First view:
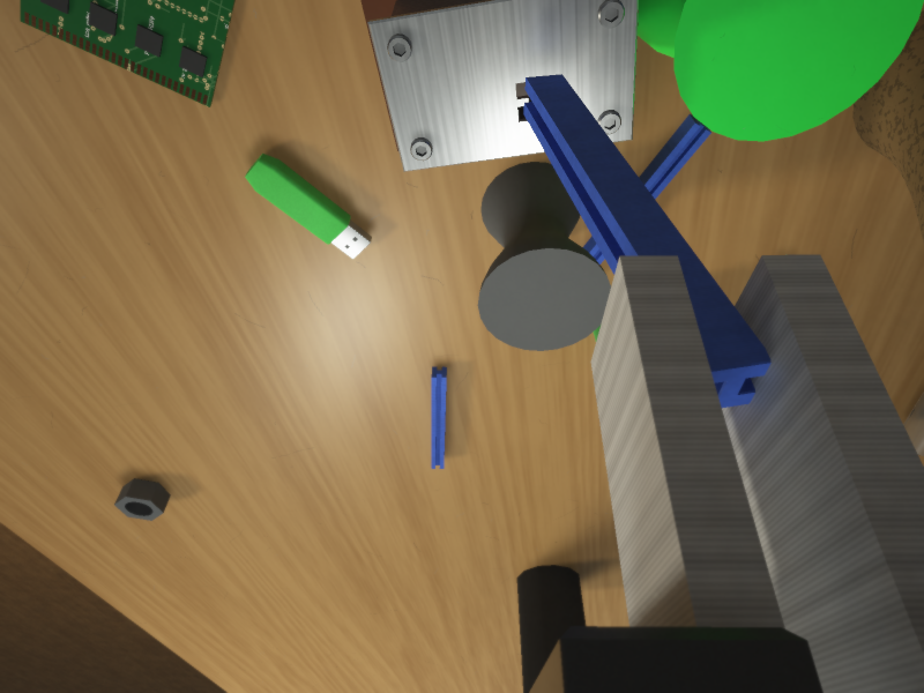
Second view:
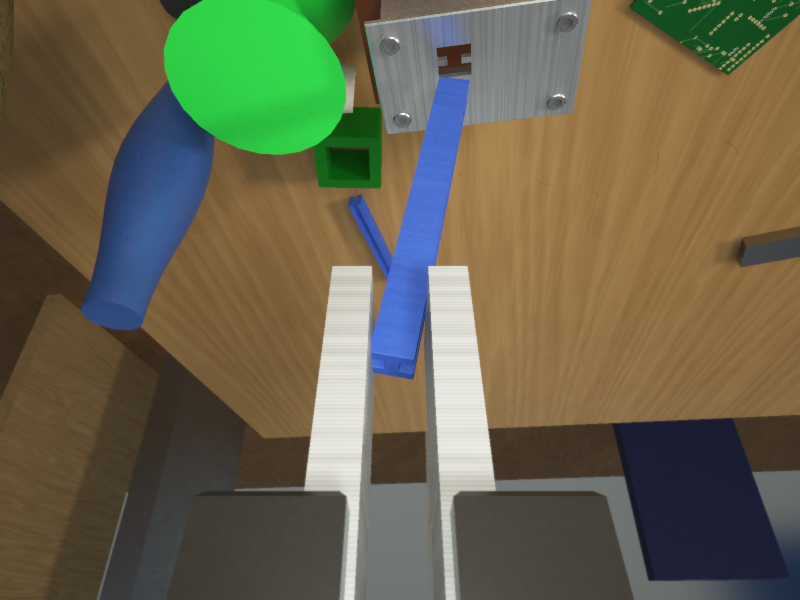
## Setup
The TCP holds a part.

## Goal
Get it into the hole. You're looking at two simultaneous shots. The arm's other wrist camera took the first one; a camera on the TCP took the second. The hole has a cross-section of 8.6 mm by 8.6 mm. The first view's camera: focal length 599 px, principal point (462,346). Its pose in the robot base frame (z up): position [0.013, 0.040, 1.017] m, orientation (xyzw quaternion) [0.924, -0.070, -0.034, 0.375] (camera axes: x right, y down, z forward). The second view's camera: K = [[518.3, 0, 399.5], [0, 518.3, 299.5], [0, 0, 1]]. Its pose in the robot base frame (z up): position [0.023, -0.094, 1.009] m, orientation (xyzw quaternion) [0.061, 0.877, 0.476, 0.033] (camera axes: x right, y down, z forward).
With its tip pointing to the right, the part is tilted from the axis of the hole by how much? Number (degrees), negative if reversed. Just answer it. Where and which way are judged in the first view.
-10
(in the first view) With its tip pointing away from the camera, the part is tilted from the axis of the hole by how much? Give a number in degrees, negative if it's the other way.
-5
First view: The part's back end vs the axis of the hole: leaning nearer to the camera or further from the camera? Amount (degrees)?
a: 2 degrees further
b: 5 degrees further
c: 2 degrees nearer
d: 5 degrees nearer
b
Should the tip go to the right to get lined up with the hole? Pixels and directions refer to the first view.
No
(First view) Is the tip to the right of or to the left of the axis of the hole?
Right
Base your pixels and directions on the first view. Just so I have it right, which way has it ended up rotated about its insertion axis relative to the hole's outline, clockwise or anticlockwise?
Clockwise
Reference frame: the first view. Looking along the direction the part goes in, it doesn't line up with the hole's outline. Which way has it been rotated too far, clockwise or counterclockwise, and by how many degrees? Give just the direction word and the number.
clockwise 8
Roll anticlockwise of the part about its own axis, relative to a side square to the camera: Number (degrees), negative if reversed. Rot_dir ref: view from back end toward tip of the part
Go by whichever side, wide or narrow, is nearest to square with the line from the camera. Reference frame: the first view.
-35
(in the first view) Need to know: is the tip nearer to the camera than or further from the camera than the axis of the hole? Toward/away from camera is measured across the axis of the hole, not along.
Nearer
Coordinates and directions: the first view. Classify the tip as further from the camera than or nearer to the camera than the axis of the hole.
Nearer
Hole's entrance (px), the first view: (536,100)
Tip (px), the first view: (542,94)
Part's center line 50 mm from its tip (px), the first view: (633,234)
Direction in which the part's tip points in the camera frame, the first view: [-0.18, -0.71, 0.69]
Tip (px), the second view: (453,91)
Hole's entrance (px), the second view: (454,61)
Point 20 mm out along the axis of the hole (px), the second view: (459,111)
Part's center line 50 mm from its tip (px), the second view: (421,235)
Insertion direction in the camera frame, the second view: [0.00, -0.84, 0.54]
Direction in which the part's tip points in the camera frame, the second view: [0.19, -0.81, 0.56]
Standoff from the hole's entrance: 6.7 mm
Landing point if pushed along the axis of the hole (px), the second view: (451,75)
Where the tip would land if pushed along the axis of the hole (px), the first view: (539,81)
